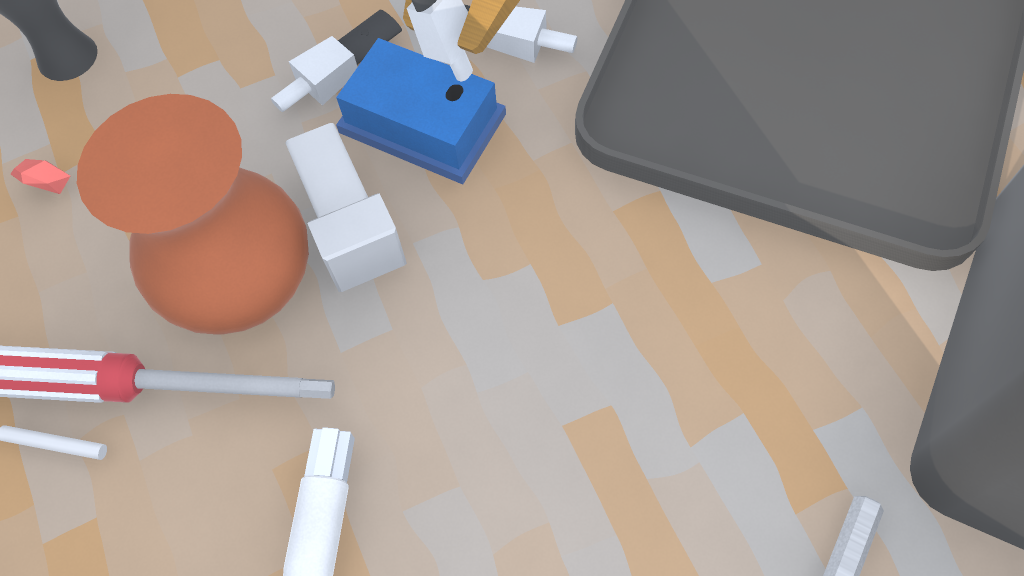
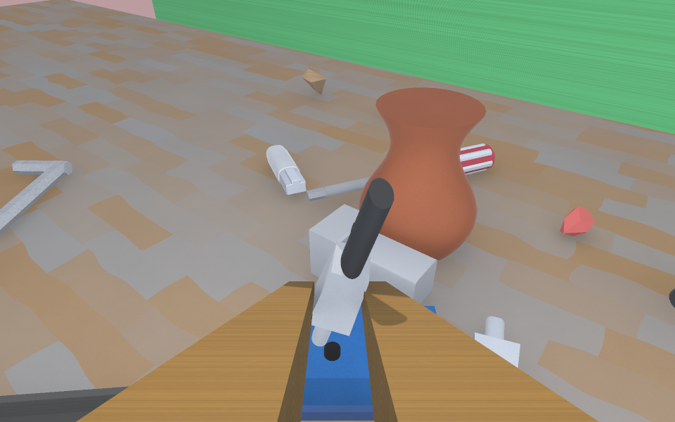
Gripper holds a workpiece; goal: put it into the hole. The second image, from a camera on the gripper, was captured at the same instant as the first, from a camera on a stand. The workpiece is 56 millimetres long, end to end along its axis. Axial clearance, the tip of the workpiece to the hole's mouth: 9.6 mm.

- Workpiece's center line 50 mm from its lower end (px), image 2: (373, 212)
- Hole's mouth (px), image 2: (332, 351)
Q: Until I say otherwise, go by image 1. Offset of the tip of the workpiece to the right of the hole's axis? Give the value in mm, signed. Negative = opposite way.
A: 4.4
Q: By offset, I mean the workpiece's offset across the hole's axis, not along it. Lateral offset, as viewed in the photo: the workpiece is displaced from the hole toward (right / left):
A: Right
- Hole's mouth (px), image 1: (454, 92)
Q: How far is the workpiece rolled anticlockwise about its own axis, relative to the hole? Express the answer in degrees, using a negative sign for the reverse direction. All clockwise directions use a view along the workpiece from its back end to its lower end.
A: -6.6
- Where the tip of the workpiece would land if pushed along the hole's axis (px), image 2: (320, 356)
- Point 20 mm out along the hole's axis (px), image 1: (448, 55)
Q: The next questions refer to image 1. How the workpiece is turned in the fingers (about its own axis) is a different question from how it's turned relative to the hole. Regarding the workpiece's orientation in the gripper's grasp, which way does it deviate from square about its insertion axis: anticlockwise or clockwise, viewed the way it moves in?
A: Clockwise
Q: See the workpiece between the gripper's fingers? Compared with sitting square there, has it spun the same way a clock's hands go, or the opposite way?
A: It has spun the same way as a clock's hands, by 6.8°.
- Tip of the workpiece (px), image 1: (464, 74)
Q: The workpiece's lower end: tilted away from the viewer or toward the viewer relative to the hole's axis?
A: Toward
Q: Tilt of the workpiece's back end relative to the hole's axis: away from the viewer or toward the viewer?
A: Away
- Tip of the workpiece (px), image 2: (319, 337)
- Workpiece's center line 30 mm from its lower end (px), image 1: (433, 5)
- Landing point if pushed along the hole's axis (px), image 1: (467, 91)
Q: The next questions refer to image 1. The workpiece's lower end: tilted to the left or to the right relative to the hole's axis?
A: Right
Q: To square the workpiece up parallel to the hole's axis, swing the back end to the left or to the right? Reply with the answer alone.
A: Right
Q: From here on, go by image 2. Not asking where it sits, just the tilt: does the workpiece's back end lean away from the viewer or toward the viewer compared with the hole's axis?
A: Toward
